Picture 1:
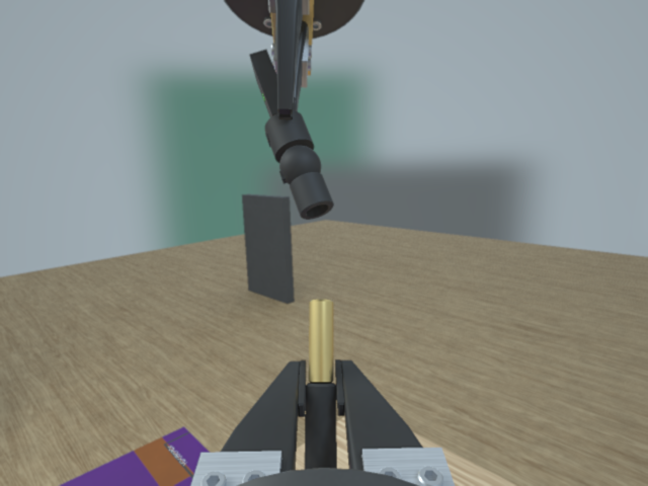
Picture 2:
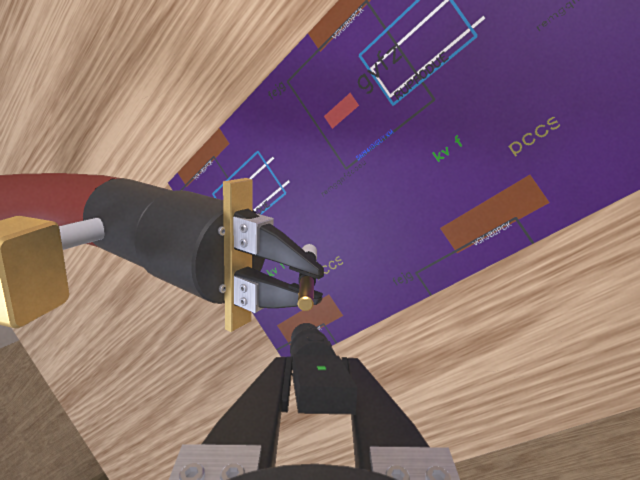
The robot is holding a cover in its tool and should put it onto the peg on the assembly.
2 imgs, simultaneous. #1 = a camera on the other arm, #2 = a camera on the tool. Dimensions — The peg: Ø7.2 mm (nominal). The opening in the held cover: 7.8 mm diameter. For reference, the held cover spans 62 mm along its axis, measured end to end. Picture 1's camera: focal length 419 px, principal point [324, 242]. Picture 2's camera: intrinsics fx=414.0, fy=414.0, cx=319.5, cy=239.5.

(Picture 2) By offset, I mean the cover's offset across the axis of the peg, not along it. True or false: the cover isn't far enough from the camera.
True
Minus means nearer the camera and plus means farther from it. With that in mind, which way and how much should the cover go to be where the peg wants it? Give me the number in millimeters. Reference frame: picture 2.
+1.4 mm
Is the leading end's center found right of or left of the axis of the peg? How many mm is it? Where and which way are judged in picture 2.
1.1 mm right
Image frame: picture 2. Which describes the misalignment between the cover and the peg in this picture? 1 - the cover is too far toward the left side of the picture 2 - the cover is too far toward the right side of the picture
2
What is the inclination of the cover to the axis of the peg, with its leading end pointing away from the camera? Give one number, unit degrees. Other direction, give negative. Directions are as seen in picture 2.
20
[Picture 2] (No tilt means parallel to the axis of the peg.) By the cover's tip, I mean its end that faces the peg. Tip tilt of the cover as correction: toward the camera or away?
As correction, the tip should be tilted 20° toward the camera.
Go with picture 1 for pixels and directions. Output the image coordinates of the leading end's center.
[317, 210]
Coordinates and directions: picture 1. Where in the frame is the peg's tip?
[321, 300]
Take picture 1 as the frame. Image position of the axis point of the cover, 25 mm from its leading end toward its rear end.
[292, 147]
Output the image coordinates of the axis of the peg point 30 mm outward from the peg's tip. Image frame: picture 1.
[321, 205]
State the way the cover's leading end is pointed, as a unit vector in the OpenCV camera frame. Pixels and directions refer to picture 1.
[0.34, 0.88, -0.33]
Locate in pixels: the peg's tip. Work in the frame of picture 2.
[305, 304]
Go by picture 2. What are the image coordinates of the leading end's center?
[305, 337]
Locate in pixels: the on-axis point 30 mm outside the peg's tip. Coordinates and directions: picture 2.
[302, 342]
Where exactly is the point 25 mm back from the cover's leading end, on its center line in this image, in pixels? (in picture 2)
[312, 356]
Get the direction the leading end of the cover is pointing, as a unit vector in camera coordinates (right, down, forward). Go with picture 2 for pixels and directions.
[-0.12, -0.01, 0.99]
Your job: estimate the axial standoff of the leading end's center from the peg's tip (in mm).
28.4
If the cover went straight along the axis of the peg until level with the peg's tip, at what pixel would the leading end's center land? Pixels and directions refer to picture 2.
[308, 301]
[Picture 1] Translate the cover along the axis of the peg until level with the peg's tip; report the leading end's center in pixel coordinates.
[316, 300]
